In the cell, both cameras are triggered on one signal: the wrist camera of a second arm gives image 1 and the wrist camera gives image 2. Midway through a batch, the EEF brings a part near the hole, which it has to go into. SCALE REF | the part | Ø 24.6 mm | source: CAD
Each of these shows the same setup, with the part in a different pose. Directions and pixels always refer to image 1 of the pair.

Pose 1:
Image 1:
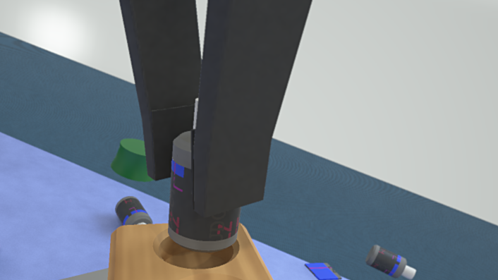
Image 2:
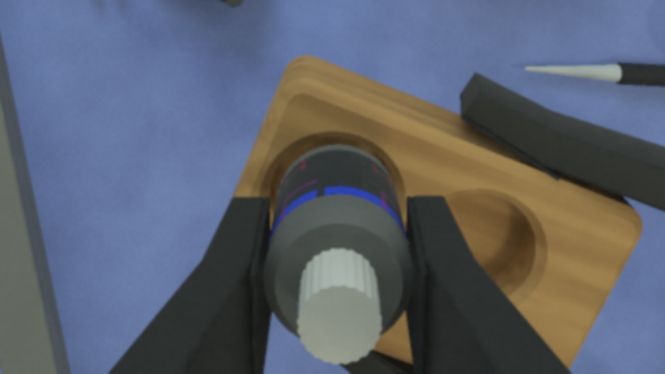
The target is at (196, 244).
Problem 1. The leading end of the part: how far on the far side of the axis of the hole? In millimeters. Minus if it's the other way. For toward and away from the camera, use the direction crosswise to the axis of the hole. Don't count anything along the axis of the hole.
0.2
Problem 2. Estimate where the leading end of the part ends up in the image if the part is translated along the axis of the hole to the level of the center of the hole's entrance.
(201, 244)

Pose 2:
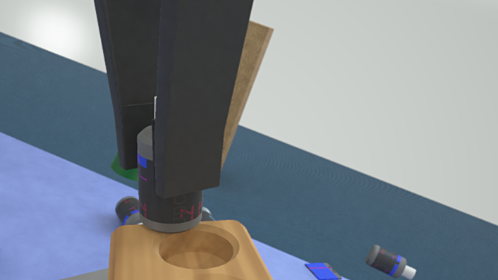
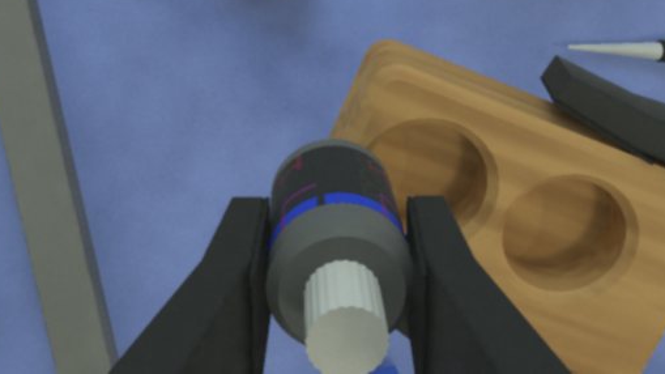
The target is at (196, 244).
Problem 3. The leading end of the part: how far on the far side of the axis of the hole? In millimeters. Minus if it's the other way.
17.1
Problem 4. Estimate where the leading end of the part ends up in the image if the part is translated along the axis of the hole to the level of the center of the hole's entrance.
(170, 221)

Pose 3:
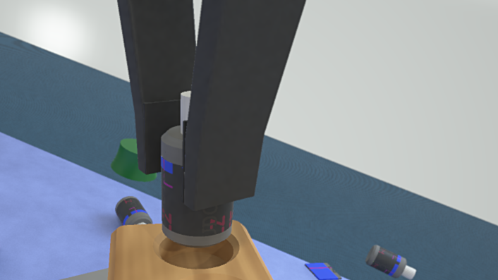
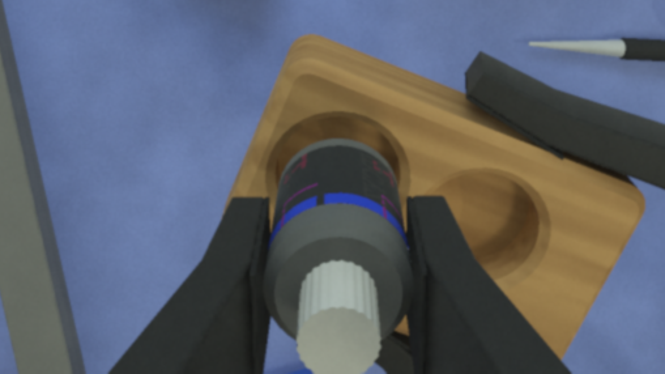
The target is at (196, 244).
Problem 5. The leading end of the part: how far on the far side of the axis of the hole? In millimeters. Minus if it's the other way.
0.0
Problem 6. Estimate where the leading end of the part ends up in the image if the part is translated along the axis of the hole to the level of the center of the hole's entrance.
(196, 244)
